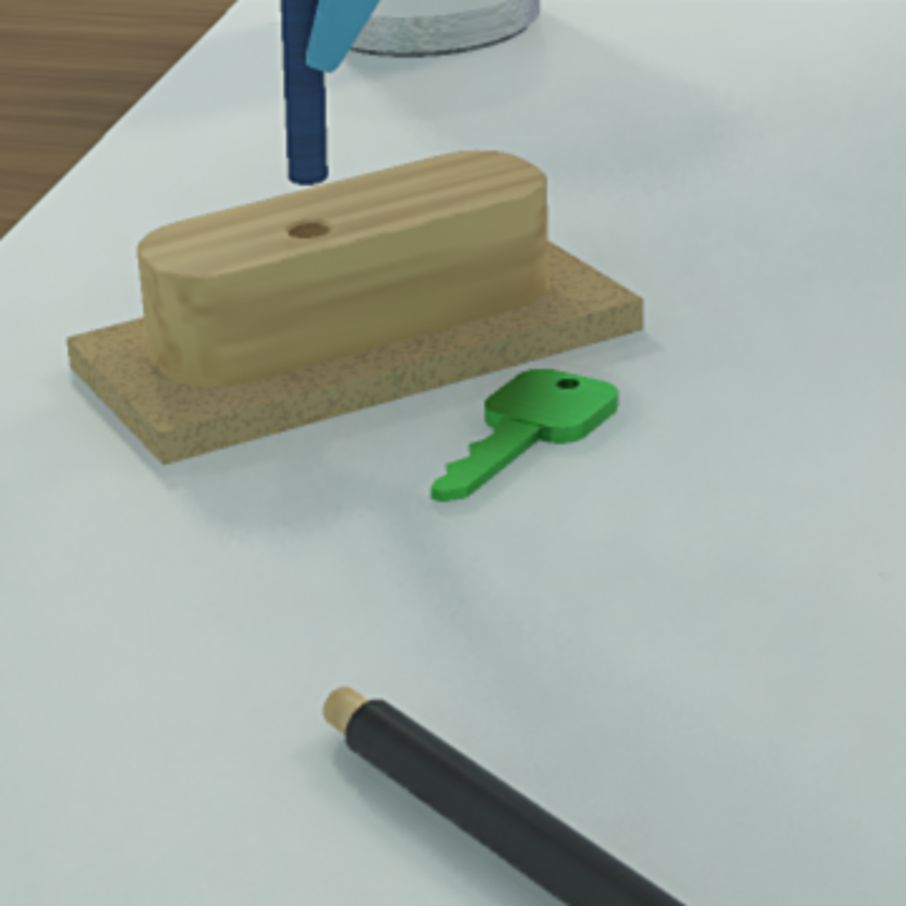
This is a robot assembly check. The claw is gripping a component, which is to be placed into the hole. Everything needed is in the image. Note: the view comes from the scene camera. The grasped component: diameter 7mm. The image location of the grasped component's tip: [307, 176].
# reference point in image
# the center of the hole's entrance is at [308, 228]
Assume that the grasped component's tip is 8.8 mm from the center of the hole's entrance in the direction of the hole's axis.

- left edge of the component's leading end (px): [287, 177]
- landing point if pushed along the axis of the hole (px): [311, 224]
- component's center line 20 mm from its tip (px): [303, 67]
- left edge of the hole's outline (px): [287, 230]
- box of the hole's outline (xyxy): [288, 220, 329, 236]
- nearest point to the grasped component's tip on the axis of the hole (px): [305, 180]
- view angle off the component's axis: 64 degrees
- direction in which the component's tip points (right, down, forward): [0.08, 0.82, 0.57]
